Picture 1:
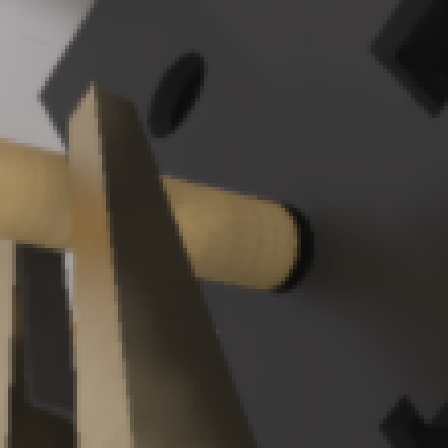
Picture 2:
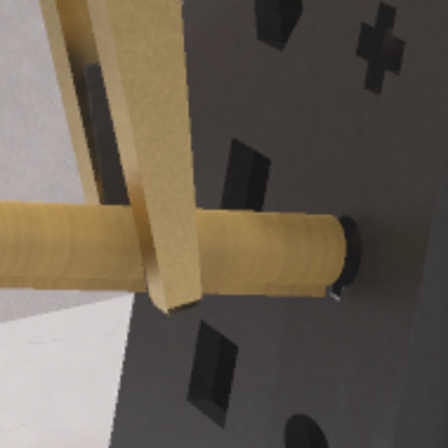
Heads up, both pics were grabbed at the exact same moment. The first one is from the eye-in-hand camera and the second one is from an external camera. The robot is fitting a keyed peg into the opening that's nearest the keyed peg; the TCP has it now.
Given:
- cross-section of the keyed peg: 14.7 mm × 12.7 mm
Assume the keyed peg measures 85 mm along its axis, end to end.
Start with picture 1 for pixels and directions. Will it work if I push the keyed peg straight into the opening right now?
Yes. It's lined up and straight, so guide it straight in.
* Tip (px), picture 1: (265, 245)
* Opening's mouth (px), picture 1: (280, 247)
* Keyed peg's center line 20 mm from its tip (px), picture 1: (161, 222)
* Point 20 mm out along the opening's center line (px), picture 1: (178, 225)
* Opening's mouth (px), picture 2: (342, 251)
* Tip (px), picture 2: (327, 249)
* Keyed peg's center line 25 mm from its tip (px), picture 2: (204, 245)
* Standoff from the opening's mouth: 3.1 mm
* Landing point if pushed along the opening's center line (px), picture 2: (342, 250)
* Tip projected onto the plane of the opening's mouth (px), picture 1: (280, 248)
